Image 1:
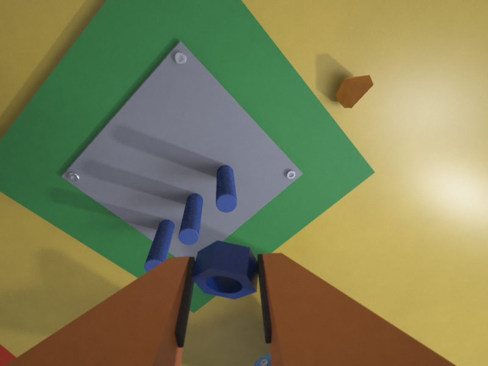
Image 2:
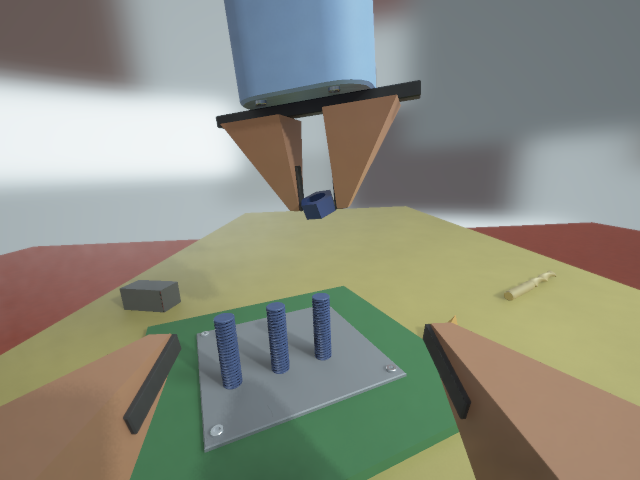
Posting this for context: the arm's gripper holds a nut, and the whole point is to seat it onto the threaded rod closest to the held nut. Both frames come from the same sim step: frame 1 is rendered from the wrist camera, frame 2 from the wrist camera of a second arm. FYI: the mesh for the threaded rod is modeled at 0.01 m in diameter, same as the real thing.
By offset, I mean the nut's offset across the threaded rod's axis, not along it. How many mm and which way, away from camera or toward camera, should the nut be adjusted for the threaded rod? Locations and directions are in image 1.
7 mm away from the camera.
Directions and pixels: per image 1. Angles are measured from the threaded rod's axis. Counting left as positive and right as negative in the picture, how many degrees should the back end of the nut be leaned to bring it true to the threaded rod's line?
-11°
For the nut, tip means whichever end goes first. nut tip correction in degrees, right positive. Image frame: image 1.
-11
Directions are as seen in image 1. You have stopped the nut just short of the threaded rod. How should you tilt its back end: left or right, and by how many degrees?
Right, 11°
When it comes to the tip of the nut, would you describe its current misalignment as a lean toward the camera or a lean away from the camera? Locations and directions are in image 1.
Toward
